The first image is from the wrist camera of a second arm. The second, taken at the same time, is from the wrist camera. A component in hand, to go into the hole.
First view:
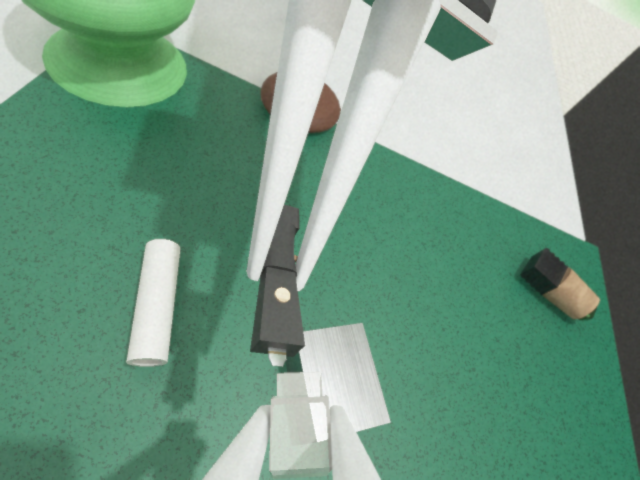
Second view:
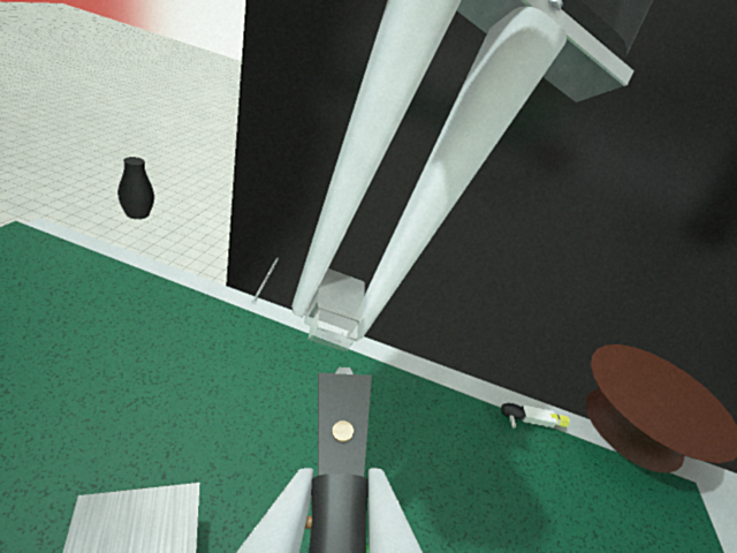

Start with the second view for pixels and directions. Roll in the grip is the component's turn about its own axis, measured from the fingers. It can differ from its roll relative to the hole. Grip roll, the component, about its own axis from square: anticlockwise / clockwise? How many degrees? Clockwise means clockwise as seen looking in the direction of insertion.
Clockwise, 5°

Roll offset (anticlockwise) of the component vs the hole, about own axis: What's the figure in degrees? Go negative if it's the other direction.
+22

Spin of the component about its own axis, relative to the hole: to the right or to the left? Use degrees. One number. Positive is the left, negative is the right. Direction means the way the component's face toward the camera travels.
+22

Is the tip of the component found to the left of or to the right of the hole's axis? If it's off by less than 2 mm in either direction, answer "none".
Right

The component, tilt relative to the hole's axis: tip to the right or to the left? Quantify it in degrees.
0°

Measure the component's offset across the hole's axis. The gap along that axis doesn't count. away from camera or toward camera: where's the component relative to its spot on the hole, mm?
away from camera, 6.9 mm

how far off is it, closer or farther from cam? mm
farther, 6.9 mm
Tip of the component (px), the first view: (277, 366)
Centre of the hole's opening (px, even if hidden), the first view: (298, 376)
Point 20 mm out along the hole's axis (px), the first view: (297, 311)
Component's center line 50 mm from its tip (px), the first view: (277, 235)
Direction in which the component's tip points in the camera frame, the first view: [0.07, 0.79, -0.61]
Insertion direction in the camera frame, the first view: [0.06, 0.80, -0.60]
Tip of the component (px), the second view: (344, 368)
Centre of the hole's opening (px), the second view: (332, 339)
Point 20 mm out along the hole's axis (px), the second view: (328, 401)
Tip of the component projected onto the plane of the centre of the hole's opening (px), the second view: (345, 355)
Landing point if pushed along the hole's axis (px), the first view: (277, 382)
